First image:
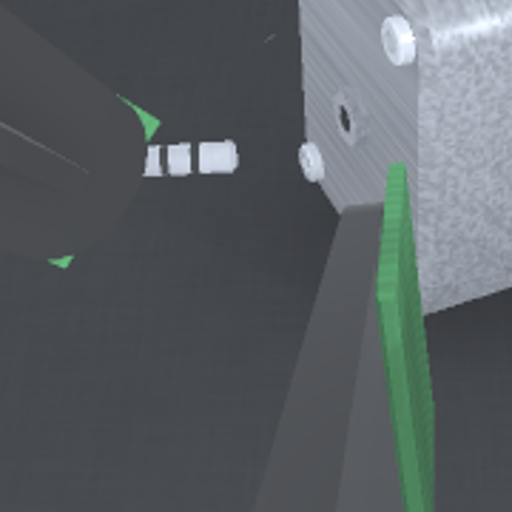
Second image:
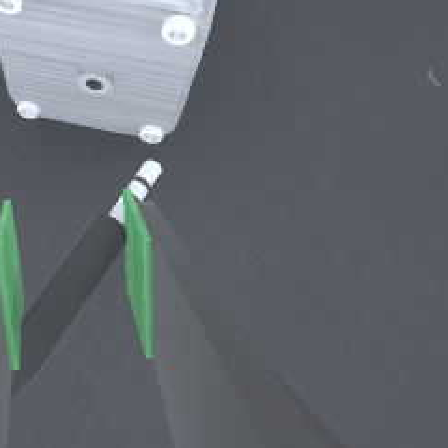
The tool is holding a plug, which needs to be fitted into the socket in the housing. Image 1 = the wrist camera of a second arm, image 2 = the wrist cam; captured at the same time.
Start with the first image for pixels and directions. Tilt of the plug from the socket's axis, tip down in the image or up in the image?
down
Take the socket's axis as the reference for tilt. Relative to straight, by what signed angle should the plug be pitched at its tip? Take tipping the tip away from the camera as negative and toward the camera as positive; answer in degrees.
-16°
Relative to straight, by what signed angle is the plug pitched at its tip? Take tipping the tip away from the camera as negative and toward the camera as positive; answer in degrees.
+16°
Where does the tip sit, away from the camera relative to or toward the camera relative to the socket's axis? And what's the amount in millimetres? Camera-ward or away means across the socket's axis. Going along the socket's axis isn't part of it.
19.3 mm toward
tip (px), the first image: [236, 156]
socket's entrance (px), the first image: [344, 119]
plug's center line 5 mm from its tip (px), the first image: [193, 158]
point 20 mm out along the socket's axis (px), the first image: [202, 158]
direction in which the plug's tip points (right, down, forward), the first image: [0.99, -0.06, 0.10]
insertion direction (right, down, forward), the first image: [0.89, -0.31, 0.33]
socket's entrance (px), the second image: [94, 84]
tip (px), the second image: [154, 164]
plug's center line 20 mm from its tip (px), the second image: [94, 252]
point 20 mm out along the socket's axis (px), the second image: [72, 170]
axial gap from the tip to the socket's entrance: 20.0 mm
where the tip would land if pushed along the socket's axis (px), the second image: [176, 68]
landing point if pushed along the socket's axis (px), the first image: [394, 112]
